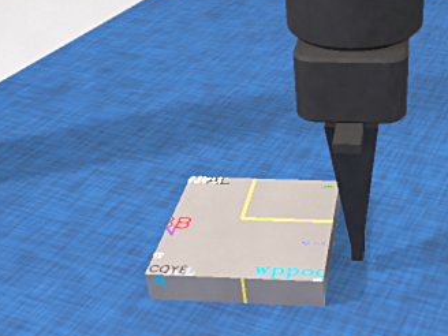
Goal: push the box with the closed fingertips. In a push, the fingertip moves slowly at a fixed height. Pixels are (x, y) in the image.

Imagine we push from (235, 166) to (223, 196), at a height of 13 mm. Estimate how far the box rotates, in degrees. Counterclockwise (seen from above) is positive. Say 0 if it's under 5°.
8
